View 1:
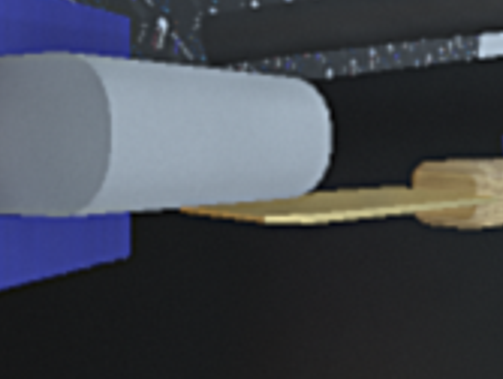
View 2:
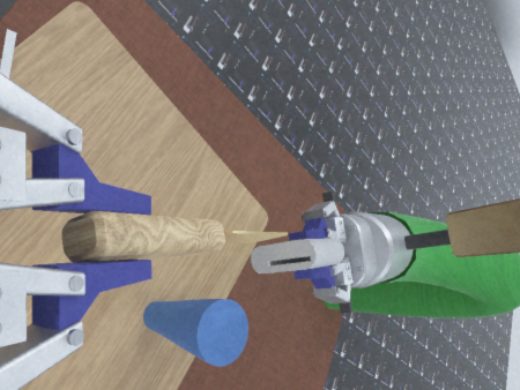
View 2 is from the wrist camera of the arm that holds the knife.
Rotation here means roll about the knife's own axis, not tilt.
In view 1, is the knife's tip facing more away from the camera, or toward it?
toward
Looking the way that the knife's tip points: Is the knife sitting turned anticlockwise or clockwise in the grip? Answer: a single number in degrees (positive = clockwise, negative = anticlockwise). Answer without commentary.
-11
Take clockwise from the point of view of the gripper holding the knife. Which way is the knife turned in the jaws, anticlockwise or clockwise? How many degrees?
anticlockwise, 11°
